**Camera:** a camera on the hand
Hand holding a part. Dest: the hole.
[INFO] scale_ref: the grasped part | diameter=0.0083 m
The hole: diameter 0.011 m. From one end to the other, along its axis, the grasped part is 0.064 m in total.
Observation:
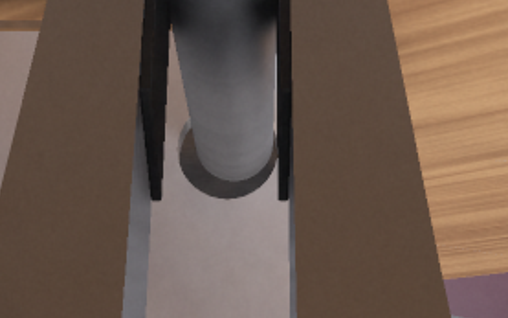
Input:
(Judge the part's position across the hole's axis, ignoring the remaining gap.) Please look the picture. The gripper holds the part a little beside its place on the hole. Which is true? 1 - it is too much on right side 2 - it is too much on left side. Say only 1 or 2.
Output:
1

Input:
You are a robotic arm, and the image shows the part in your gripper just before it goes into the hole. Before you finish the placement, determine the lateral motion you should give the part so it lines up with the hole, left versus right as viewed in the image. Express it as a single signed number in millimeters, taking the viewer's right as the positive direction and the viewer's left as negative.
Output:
-0.7 mm
